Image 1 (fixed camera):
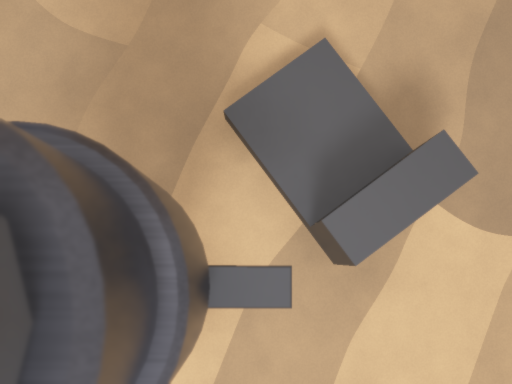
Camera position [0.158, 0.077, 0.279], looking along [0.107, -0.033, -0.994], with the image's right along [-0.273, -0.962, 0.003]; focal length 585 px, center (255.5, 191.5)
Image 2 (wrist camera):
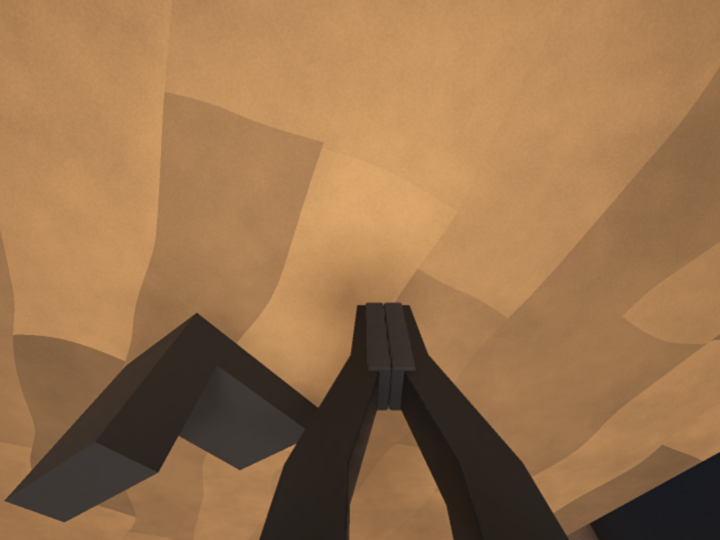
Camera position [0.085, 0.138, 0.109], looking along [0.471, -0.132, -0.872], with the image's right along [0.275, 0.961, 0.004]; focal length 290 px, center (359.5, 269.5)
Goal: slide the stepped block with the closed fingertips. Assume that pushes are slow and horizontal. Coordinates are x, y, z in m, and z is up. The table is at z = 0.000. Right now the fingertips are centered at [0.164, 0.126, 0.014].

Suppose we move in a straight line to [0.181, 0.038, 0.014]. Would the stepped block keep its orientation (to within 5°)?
Yes

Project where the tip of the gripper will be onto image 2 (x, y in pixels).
[215, 387]

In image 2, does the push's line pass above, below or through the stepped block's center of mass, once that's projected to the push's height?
Through it

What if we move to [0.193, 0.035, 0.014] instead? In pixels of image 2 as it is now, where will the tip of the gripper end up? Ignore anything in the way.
[222, 403]

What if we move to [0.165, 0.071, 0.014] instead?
[265, 350]

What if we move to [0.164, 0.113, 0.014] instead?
[353, 328]

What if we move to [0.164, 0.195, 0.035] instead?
[593, 317]
